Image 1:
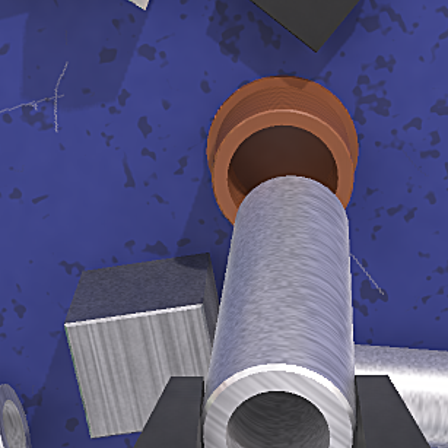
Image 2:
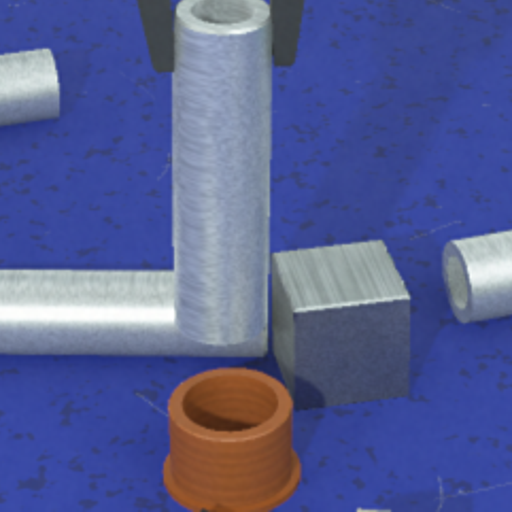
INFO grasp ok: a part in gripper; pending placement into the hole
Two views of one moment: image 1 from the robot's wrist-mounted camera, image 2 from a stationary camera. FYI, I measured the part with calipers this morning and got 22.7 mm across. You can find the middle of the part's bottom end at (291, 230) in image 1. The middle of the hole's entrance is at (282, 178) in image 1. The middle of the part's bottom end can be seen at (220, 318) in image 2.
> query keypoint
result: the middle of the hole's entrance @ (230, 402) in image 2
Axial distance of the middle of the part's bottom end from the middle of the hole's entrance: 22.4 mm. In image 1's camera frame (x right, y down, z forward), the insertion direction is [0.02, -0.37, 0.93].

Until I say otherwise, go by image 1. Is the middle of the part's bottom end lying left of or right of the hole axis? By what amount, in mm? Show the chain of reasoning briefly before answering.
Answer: Tip at (291, 230), hole at (282, 178)
Gap along the axis ≈ 22.4 mm
Pushed straight in, it lands at (290, 193)
Its miss has a component of 7.4 px right
Scale that way ≈ 4.68 px/mm
Offset = 7.4 / 4.68 = 1.6 mm
Answer: right, 1.6 mm
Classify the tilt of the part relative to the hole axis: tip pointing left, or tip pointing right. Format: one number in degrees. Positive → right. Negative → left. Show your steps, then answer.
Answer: Tip at (291, 230)
50 mm back along its center line: (284, 338)
If it were straight, that would be at (294, 335)
The difference has a component of 10.0 px left
At about 6.07 px/mm, that's 10.0 / 6.07 = 1.6 mm
Its tail end leans asin(1.6 / 50) = 2° that way, so its tip points right
Answer: 2
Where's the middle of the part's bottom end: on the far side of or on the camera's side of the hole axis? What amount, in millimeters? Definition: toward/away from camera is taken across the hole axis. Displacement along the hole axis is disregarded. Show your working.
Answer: Image 1: tip at (291, 230), hole at (282, 178)
Image 2: tip at (220, 318), hole at (230, 402)
Let g be the gap along the axis, d the offset away from image 1's camera, and s the offset to the right in image 1
s ≈ 1.6 mm
In image 1 it looks 10.2 mm out along the axis: 0.31 g + 0.95 d - 0.01 s = 10.2
In image 2 it looks 20.1 mm out along the axis: 0.81 g + 0.58 d - 0.02 s = 20.1
Solving: g = 22.4 mm, d = 3.4 mm
Answer: far side, 3.4 mm
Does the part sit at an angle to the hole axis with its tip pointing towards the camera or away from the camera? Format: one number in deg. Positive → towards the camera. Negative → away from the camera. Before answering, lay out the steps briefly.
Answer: If it were straight, the part would be seen about 20° from end-on
It's seen about 21° from end-on
Its tail end leans 21 - 20 = 1° away from the camera, so its tip points towards the camera
Answer: 1
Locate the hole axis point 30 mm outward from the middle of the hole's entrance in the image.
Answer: (283, 227)
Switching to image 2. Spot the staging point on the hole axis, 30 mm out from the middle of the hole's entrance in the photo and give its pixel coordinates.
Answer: (227, 299)
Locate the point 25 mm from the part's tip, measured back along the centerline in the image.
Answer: (221, 229)
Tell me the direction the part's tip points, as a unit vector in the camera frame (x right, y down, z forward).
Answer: [-0.01, 0.91, 0.42]
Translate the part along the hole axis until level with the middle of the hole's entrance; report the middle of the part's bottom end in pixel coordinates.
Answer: (222, 395)
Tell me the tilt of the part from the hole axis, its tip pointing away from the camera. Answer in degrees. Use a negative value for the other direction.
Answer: -1
